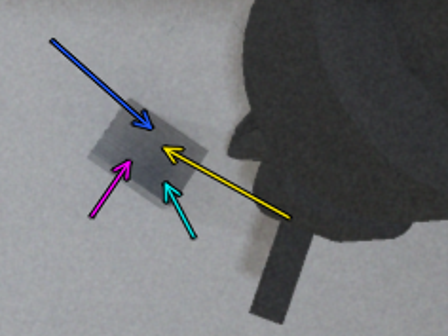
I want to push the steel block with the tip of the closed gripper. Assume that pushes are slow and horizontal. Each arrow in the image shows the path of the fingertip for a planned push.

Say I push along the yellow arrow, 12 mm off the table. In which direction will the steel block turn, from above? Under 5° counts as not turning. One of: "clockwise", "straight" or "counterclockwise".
counterclockwise
